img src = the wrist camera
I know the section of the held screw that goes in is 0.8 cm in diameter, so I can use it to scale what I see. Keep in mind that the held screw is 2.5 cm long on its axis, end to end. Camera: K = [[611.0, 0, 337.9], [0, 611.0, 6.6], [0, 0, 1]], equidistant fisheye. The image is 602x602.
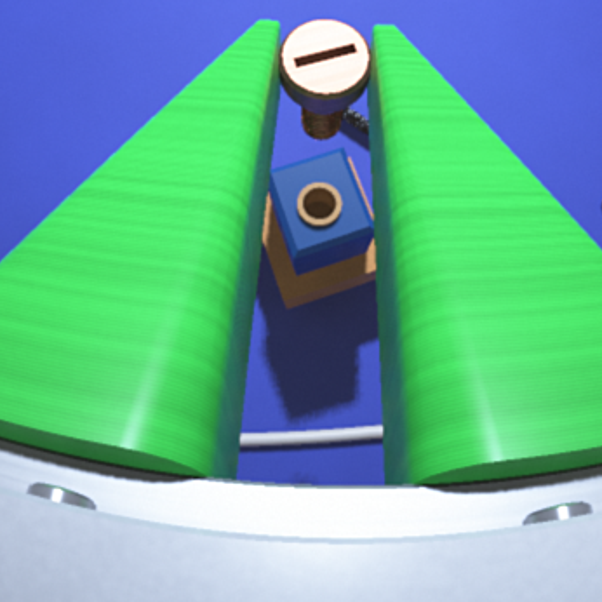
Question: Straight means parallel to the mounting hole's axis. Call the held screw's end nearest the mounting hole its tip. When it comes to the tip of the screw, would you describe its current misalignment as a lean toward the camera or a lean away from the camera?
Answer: Toward
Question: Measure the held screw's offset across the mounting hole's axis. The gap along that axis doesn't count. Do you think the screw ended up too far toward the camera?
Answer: No
